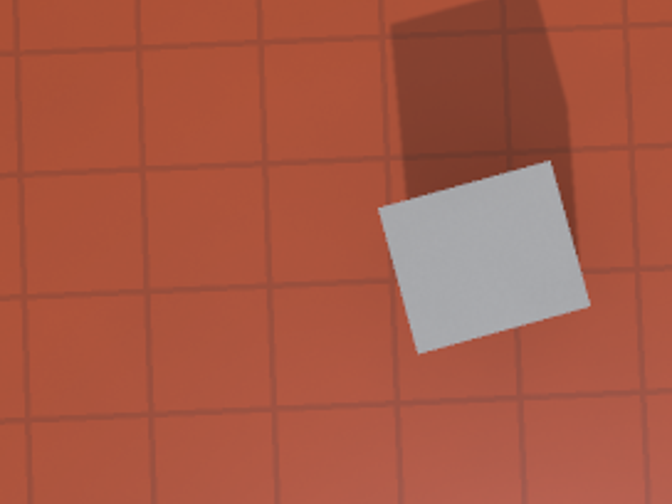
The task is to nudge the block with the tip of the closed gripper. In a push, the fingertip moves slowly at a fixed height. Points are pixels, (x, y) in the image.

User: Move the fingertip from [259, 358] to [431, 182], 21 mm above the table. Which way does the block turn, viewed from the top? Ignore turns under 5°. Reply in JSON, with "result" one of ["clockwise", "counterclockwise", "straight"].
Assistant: {"result": "clockwise"}
